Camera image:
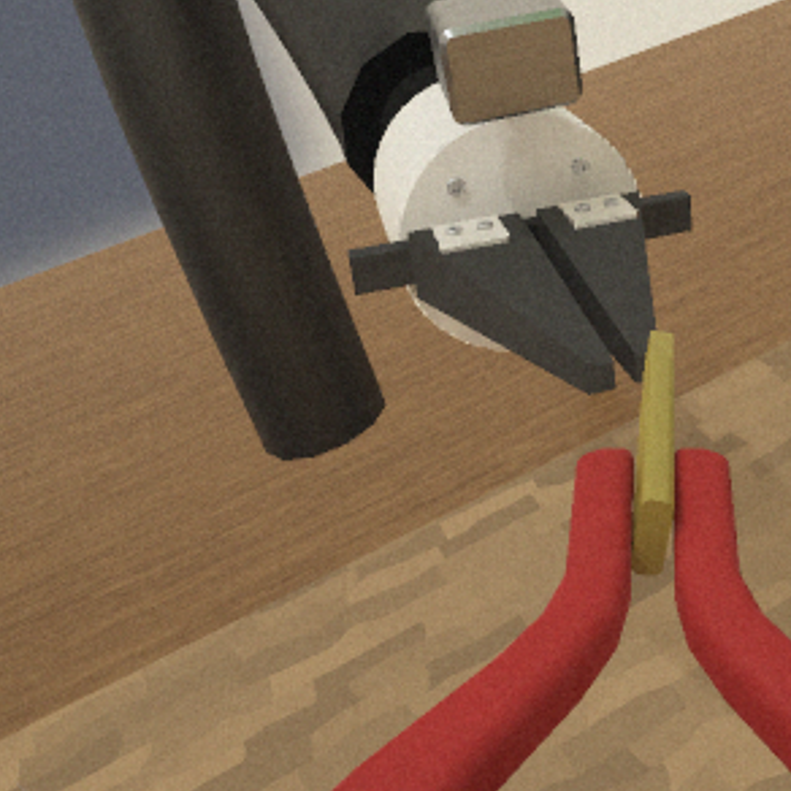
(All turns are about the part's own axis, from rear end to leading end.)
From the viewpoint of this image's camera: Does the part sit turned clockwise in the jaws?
Yes
